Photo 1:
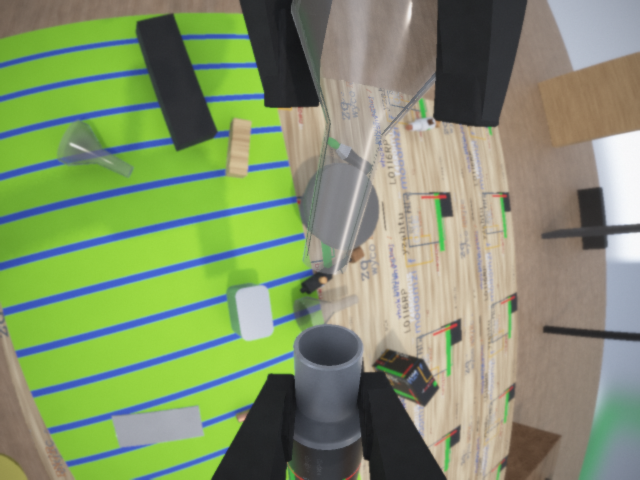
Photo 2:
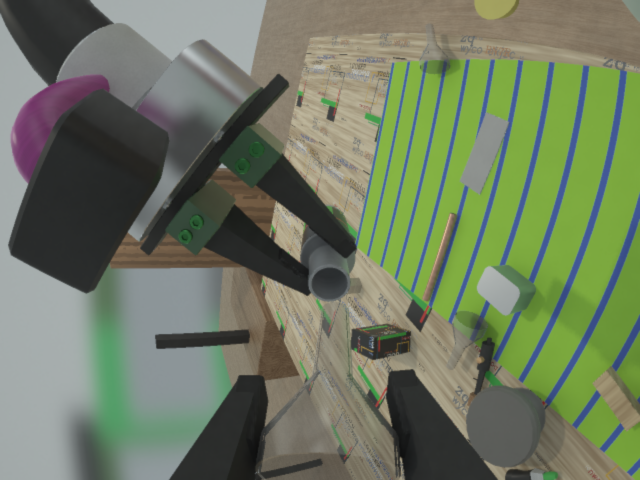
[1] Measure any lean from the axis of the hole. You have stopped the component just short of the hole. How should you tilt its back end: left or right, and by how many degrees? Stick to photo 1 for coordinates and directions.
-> Left, 11°

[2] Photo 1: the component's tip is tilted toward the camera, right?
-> yes

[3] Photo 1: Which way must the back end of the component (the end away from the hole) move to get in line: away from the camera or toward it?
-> Toward it

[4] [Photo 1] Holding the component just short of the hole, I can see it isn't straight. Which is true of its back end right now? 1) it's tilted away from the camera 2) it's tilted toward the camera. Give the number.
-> 1

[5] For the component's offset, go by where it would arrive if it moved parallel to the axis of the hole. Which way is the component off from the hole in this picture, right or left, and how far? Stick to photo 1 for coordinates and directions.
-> Left, 1.5 mm

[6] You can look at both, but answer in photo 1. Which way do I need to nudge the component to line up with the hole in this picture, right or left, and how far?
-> Right, 1.5 mm

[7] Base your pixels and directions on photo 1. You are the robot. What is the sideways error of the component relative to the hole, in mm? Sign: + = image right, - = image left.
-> -1.5 mm
